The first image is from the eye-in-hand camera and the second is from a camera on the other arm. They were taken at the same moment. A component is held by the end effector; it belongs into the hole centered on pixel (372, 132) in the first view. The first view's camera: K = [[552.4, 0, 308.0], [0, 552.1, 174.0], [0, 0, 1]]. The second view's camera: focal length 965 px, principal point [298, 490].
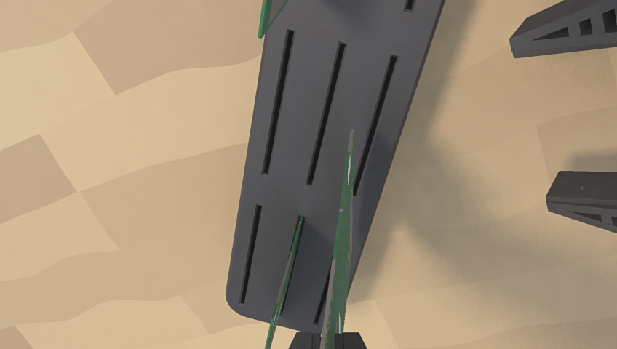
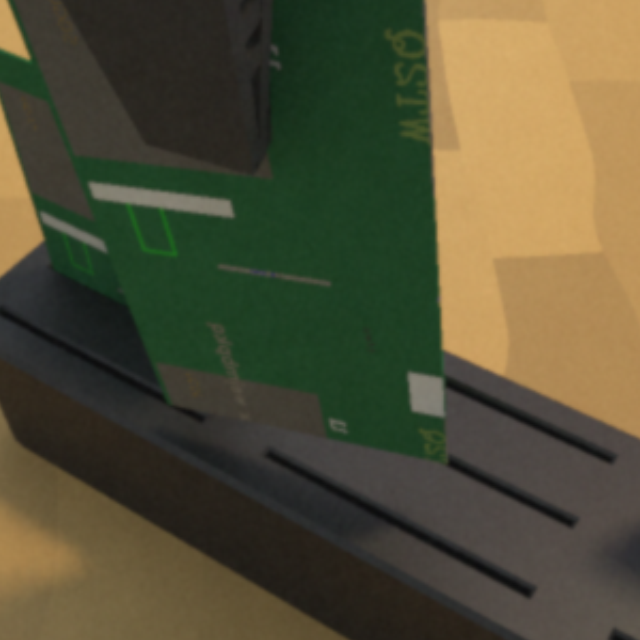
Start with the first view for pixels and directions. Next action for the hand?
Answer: Tilt the component's back end 6.8 degrees to the near side, pivoting on its tip. Roll it 12.4 degrees clockwise, as seen from its back end. Shift the component 3.8 mm right and 19.8 mm to the near side. Then slide it straight in.

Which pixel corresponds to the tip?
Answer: [351, 194]

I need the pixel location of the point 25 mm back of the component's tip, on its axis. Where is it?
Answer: [345, 247]

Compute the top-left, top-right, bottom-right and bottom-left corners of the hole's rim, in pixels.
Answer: [391, 58], [396, 60], [356, 196], [351, 194]

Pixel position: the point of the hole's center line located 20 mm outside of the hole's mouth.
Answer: [368, 163]

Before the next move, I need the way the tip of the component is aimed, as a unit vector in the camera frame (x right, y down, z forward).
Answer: [0.14, -0.63, 0.77]

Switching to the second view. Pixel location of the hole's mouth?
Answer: [391, 517]

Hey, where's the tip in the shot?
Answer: [301, 431]

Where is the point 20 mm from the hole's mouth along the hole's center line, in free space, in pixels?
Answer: [396, 450]

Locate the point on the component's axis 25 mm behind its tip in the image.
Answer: [277, 331]

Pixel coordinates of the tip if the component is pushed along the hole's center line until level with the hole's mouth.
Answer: [302, 462]

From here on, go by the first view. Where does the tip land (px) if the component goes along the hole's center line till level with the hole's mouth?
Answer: [353, 179]
